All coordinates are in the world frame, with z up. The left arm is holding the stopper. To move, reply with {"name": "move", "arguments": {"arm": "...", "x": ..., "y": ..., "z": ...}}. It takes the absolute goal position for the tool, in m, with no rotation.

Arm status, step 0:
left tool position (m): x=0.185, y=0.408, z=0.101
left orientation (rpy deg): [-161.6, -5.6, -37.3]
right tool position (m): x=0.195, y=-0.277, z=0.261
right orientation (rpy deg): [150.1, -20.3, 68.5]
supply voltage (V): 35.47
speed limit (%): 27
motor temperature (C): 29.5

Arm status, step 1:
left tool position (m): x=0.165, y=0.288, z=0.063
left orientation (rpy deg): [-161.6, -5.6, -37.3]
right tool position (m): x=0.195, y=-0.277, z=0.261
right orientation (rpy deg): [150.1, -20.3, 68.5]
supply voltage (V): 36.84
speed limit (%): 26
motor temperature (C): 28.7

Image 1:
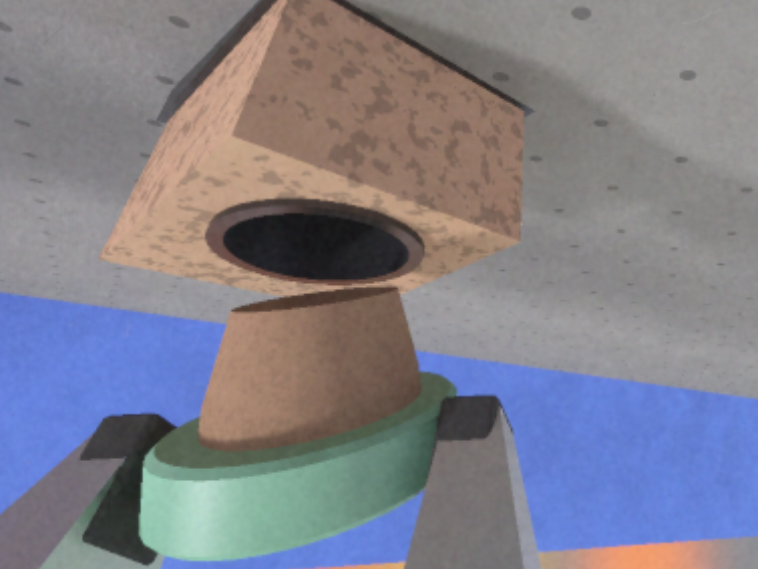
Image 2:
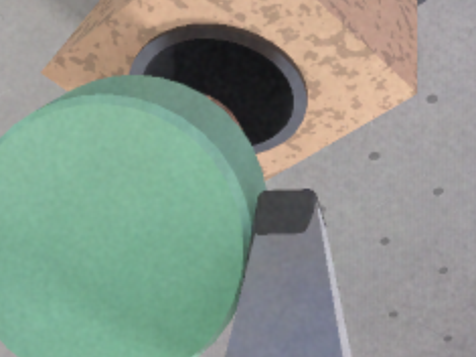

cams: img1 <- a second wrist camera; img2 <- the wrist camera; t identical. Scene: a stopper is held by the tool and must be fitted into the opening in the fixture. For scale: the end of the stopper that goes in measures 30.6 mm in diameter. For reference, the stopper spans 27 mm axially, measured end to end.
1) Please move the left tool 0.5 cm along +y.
{"name": "move", "arguments": {"arm": "left", "x": 0.165, "y": 0.293, "z": 0.063}}
